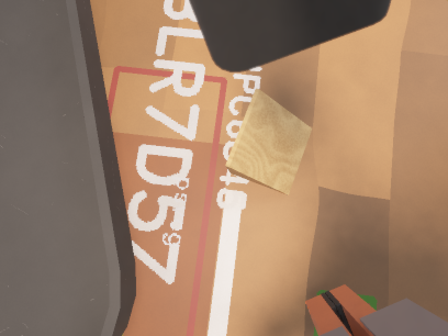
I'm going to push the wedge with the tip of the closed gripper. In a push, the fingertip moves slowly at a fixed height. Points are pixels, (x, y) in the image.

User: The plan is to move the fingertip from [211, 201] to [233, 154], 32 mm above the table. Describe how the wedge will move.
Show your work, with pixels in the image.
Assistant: In the image, it goes mostly up.
The center of mass is at [263, 144]. Projected to the push's height, it's at [264, 138].
The push's line passes left of the center of mass.
Pushing up, left of the center of mass, turns it clockwise.
Answer: It slides, and turns clockwise by about 20° (seen from above).
